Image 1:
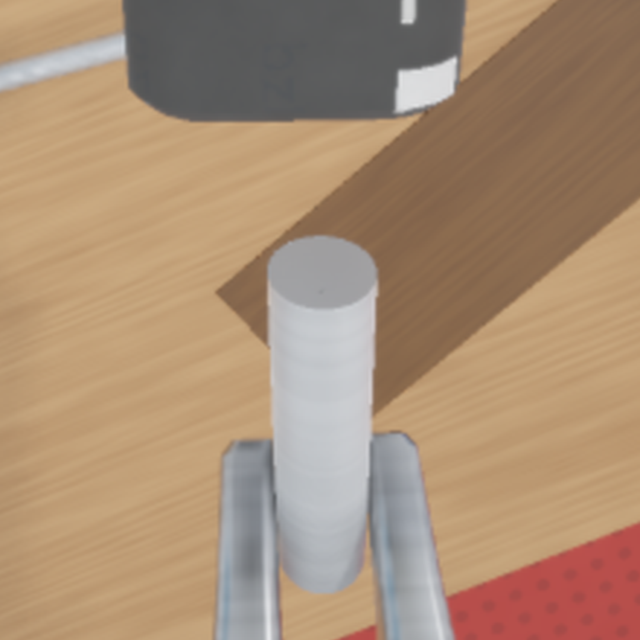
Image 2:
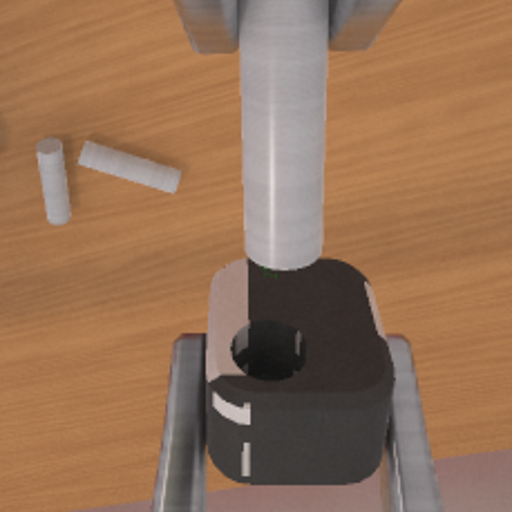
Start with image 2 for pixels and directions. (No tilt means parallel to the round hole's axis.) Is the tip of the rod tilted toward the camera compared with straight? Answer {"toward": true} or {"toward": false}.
{"toward": true}

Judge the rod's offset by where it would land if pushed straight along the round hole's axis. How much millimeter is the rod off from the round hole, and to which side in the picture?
1.6 mm to the right

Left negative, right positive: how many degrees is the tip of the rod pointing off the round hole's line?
2°

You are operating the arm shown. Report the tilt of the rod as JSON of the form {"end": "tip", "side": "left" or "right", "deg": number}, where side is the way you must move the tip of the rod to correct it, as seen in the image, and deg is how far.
{"end": "tip", "side": "left", "deg": 2}

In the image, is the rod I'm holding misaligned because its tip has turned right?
Yes
